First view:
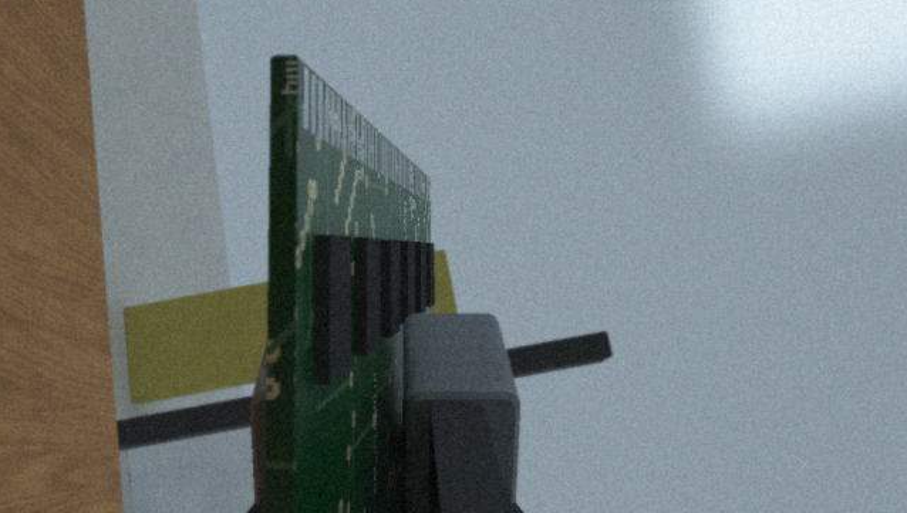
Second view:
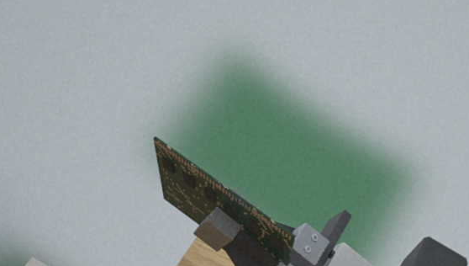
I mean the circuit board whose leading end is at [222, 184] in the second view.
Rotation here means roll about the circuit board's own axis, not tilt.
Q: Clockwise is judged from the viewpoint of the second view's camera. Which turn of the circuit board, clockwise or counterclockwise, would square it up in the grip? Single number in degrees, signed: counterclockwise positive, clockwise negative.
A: +8
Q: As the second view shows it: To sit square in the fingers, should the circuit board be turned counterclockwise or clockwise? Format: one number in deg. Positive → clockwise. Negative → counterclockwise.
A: -8
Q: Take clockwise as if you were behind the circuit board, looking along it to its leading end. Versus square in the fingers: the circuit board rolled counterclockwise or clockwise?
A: Counterclockwise
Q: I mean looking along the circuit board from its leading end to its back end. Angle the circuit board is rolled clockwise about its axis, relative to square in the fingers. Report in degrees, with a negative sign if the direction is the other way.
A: +8
